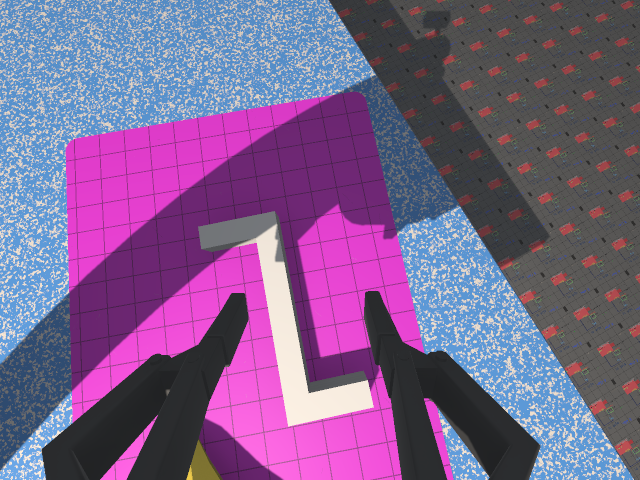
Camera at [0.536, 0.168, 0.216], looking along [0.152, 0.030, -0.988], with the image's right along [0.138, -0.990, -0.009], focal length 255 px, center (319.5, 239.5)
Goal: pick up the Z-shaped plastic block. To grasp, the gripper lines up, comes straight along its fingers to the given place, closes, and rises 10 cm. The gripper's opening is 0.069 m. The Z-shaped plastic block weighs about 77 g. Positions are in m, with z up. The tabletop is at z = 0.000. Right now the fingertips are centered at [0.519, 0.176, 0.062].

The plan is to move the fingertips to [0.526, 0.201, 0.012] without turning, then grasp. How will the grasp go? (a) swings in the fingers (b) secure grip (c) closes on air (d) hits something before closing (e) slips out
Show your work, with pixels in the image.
Open fingertips: [235, 286] and [322, 285]
Their height above the table: 0.012 m
Way in: clear.
The fingers overlap it by 0.013 m from their tips.
Width at the pads: 0.022 m
Once gripped, the pads press on it head-on.
Weight: about 77 g
Center of mass: [283, 310]
The pads can hold that.
Answer: b

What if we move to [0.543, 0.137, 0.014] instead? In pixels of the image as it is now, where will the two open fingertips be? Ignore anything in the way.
[318, 276] and [405, 275]

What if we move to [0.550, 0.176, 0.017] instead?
[271, 260] and [359, 258]

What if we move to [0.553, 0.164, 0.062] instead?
[275, 252] and [389, 251]

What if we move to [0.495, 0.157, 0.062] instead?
[270, 354] and [391, 353]

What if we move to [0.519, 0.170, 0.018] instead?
[271, 302] and [362, 301]

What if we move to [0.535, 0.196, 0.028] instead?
[236, 275] and [331, 274]

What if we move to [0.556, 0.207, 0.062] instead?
[207, 239] and [319, 237]

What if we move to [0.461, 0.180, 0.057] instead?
[223, 407] and [343, 406]
